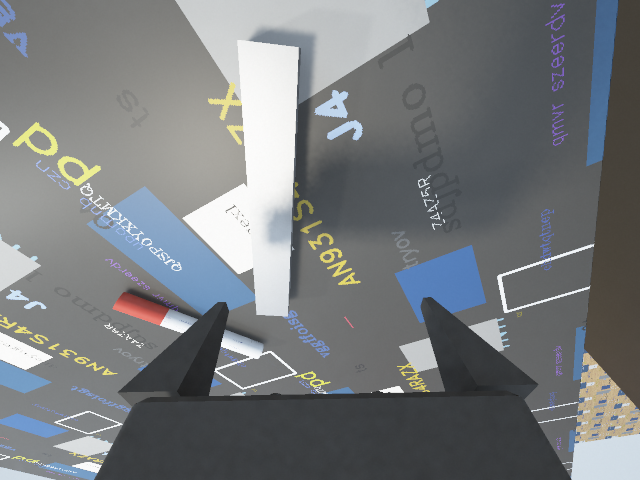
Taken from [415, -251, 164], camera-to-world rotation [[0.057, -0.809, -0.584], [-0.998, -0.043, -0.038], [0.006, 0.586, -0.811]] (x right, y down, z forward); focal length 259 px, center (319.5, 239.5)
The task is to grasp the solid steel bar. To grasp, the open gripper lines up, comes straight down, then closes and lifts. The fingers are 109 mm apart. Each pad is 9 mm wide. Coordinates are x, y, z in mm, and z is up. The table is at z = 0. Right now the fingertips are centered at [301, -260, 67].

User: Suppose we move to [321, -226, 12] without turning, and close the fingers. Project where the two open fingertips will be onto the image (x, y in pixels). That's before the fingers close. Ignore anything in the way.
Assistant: [194, 222] and [353, 218]

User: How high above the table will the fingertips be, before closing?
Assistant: 12 mm

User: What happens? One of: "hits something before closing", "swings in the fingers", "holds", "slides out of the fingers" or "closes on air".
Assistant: holds

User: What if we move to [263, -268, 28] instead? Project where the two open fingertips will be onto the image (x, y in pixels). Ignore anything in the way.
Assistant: [259, 298] and [400, 295]

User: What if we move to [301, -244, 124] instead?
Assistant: [142, 423] and [429, 418]

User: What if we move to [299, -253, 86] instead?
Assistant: [202, 337] and [418, 333]

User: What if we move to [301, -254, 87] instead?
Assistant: [204, 336] and [422, 331]

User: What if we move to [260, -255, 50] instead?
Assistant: [235, 326] and [390, 322]

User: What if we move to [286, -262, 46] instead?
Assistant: [242, 296] and [406, 292]

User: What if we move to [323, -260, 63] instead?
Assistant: [223, 272] and [430, 267]

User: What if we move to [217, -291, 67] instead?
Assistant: [285, 380] and [429, 377]
